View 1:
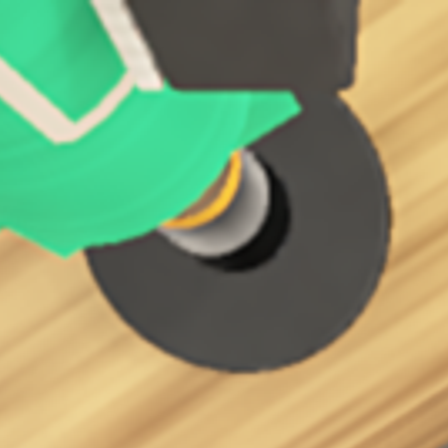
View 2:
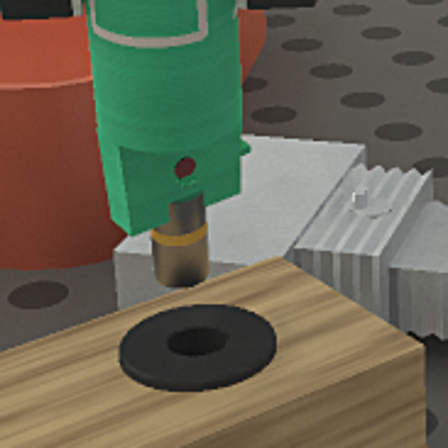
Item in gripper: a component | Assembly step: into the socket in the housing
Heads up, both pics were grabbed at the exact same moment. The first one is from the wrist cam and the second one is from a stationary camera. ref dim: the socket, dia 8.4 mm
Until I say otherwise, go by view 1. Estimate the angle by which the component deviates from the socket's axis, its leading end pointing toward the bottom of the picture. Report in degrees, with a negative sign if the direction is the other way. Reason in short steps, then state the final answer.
Leading end at [210, 196]
30 mm back along its center line: [53, 44]
If it were straight, that would be at [60, 140]
The difference has a component of 96.7 px toward the top of the picture
At about 19.74 px/mm, that's 96.7 / 19.74 = 4.9 mm
Its rear end leans asin(4.9 / 30) = 9° that way, so its leading end points toward the bottom of the picture
Answer: +9
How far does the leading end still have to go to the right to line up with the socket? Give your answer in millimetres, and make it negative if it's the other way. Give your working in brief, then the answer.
Leading end at [210, 196], socket at [230, 211]
Gap along the axis ≈ 10.8 mm
Pushed straight in, it lands at [250, 211]
Its miss has a component of 20.6 px to the right
Scale that way ≈ 14.11 px/mm
Offset = 20.6 / 14.11 = 1.5 mm
Answer: -1.5
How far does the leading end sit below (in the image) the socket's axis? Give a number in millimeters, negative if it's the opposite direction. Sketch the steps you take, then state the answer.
Leading end at [210, 196], socket at [230, 211]
Gap along the axis ≈ 10.8 mm
Pushed straight in, it lands at [250, 211]
Its miss has a component of 0.0 px toward the top of the picture
Scale that way ≈ 14.71 px/mm
Offset = 0.0 / 14.71 = 0.0 mm
Answer: 0.0
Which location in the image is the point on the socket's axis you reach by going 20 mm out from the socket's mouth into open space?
[147, 181]
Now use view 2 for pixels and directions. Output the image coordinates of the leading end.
[182, 272]
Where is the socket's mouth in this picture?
[197, 340]
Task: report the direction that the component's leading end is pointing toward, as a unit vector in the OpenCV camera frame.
[0.00, 0.89, 0.46]
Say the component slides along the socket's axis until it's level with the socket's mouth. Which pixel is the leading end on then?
[187, 340]
